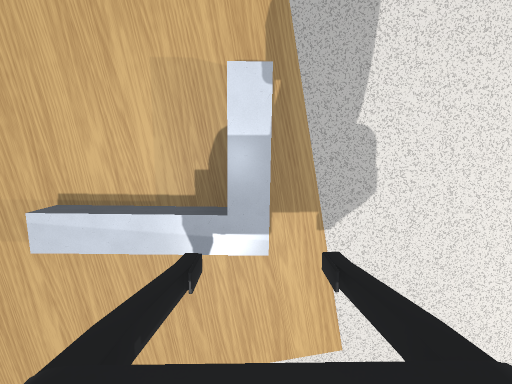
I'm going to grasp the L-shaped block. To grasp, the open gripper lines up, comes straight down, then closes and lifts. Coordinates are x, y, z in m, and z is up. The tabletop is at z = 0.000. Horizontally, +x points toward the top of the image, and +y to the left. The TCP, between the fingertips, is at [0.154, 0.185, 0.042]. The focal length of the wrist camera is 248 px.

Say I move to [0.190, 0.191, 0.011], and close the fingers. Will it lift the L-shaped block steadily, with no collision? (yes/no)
yes

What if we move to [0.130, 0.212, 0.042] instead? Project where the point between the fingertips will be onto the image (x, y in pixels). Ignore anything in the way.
[220, 295]

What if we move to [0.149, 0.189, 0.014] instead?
[255, 251]

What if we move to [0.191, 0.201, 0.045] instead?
[236, 205]

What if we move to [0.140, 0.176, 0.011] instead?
[272, 260]

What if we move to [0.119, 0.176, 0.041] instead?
[274, 308]

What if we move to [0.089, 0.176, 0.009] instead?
[271, 319]

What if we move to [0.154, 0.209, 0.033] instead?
[226, 255]
